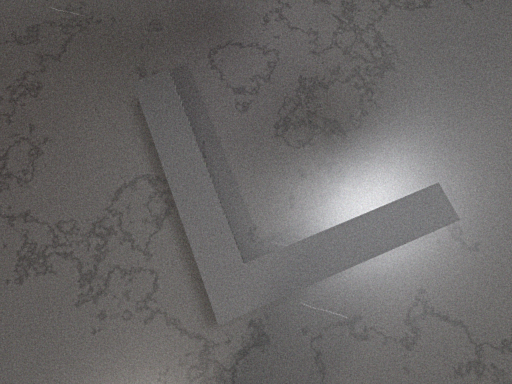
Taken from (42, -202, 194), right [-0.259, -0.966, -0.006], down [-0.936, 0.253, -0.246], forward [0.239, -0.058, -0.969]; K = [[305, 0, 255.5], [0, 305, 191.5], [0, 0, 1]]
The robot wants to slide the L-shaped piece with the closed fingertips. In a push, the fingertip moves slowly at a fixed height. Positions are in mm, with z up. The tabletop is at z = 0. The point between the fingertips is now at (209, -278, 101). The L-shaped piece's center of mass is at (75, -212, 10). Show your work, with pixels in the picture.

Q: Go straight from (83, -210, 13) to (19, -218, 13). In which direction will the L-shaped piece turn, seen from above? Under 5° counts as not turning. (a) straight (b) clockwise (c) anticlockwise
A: Center of mass: (260, 211)
Path: (253, 199) to (296, 301)
Looking along the push, its line passes 1 mm right of the center of mass.
That leaves almost no lever to turn it.
Answer: a
